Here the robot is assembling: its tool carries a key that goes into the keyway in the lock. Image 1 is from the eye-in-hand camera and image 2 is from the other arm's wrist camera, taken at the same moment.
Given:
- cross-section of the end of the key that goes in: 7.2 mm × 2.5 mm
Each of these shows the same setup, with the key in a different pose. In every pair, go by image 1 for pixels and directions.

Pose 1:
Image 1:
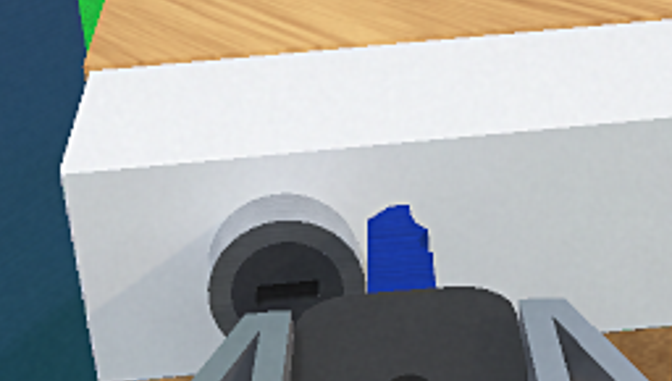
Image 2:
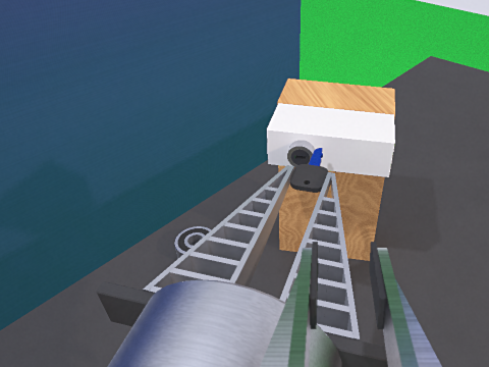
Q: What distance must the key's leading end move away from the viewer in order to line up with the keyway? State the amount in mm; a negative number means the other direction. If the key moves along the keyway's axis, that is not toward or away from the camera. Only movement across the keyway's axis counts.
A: 7.2
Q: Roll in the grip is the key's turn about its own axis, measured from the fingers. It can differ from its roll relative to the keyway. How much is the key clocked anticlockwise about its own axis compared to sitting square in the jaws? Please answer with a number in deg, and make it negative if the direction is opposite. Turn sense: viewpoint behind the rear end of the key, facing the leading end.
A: 2
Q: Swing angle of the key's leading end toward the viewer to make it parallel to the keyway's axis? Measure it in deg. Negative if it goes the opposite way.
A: -3
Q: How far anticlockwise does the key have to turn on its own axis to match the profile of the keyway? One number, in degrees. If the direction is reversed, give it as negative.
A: -2
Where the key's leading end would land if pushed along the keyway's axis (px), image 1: (399, 213)

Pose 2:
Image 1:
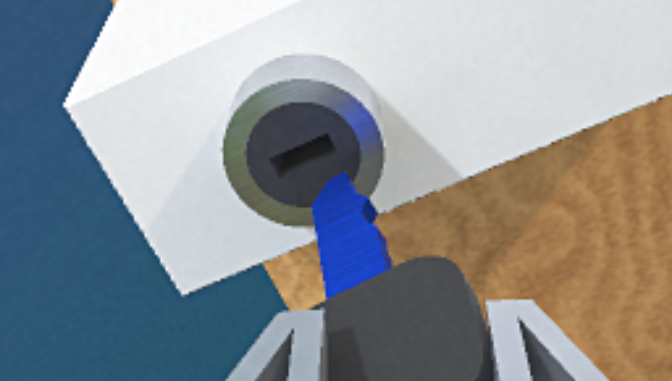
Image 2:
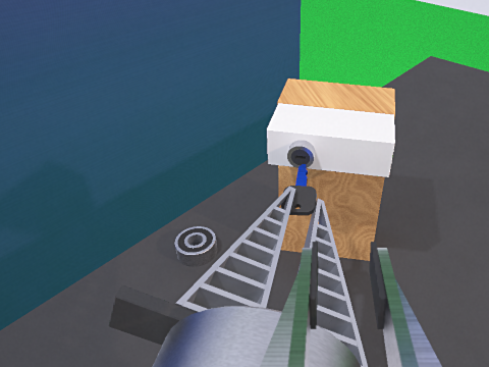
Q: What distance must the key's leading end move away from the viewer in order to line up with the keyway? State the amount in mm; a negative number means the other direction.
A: -1.3
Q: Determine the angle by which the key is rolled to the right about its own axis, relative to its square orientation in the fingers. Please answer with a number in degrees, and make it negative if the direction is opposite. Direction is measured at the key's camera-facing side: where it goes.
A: -25
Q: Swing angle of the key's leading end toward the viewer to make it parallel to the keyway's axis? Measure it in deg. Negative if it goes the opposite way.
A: -8
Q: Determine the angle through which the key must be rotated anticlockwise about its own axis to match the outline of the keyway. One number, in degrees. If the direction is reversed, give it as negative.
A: -4
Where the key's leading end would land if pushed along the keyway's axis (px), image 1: (342, 168)

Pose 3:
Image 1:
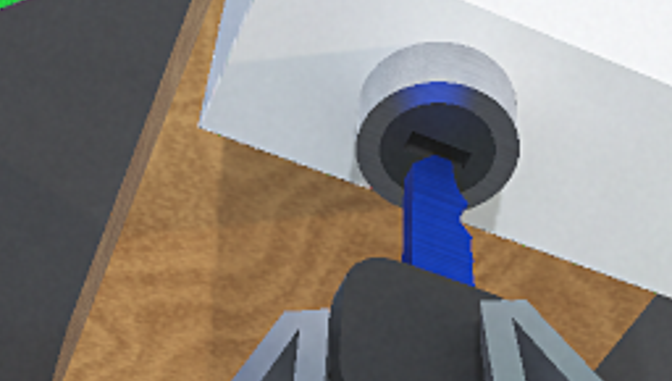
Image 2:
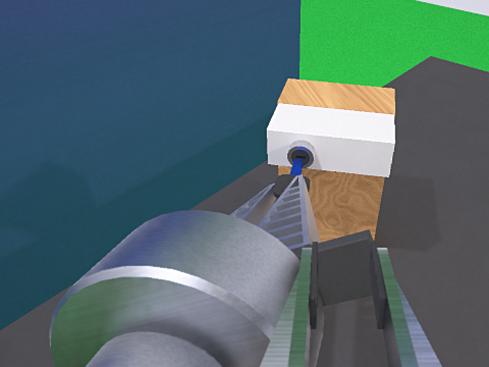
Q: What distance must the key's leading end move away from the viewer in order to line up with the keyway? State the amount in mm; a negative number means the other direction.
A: 0.0
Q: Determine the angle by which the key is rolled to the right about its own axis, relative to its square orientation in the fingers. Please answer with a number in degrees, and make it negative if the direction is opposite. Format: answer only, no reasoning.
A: 27
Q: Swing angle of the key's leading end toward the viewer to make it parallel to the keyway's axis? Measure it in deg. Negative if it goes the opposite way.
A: 0
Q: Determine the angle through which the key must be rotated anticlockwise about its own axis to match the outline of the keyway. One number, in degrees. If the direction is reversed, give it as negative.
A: 0
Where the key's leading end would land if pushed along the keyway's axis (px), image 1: (438, 151)

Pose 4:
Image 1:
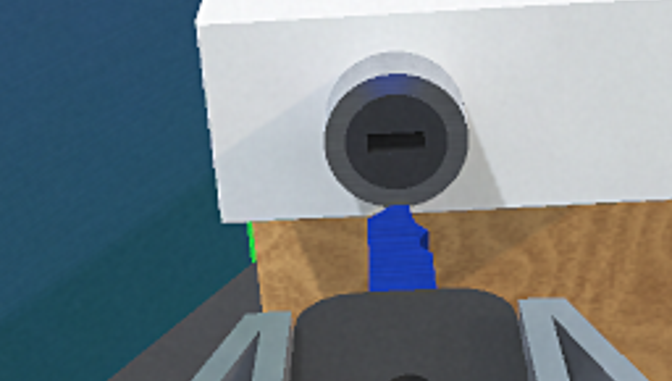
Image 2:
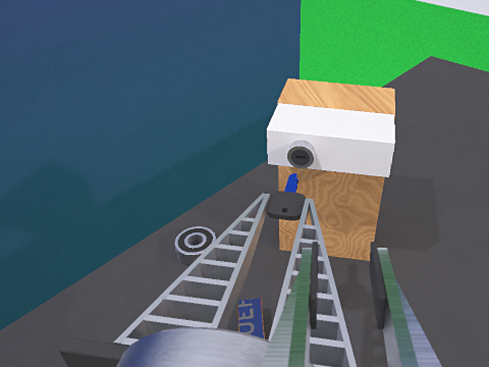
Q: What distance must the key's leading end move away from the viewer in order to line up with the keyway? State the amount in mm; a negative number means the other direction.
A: 0.0
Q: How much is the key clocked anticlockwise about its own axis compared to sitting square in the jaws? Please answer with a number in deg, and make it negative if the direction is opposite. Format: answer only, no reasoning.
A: 0
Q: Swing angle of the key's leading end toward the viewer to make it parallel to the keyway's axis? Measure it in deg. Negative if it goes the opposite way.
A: 0
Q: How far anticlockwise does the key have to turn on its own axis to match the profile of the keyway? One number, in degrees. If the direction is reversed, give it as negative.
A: 0
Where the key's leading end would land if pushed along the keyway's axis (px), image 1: (396, 142)
